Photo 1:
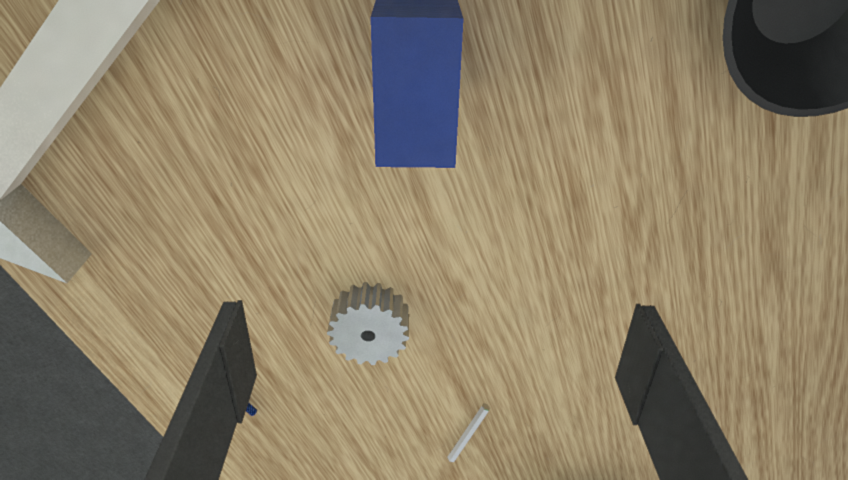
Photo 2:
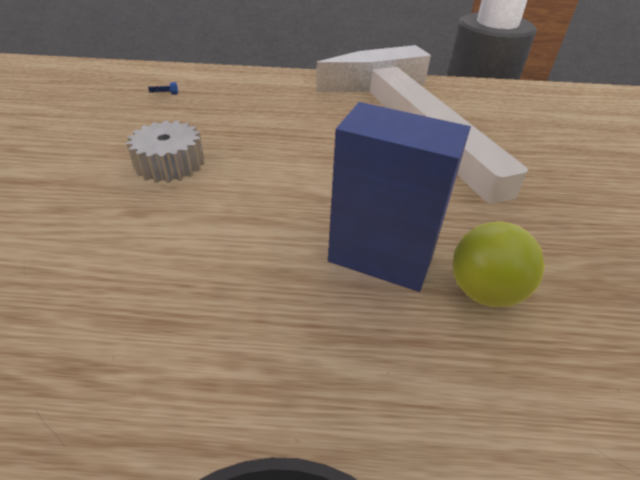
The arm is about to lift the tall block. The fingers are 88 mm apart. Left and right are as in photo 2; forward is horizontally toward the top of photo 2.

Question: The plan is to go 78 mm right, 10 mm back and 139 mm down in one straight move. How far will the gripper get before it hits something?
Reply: All the way
